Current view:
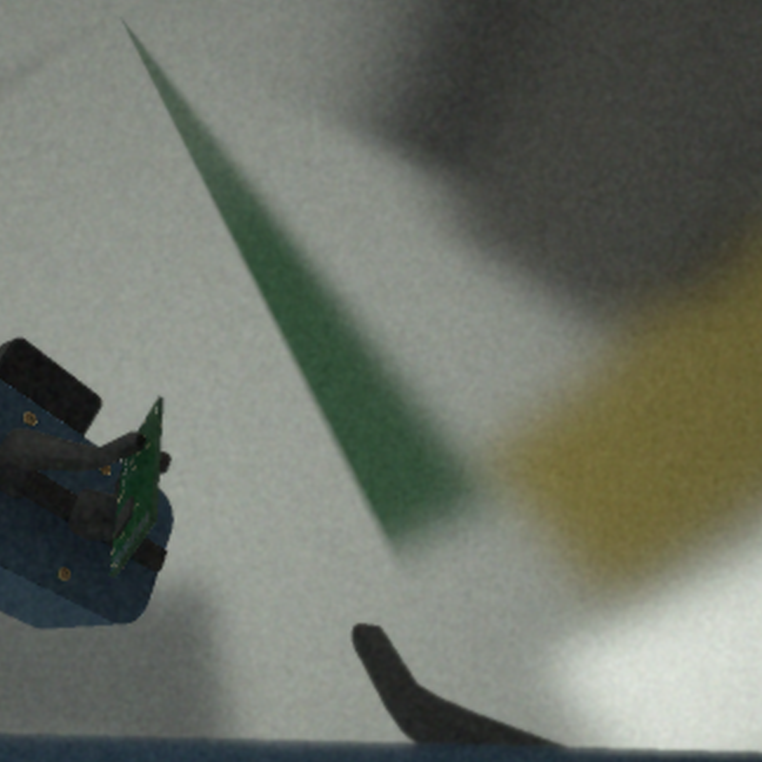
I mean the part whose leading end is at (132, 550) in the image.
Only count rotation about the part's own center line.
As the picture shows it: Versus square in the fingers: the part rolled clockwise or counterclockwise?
Counterclockwise
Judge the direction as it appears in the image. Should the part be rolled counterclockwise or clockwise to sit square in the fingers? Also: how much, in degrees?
Clockwise, 16 deg
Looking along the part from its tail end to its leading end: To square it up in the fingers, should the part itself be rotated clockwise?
No
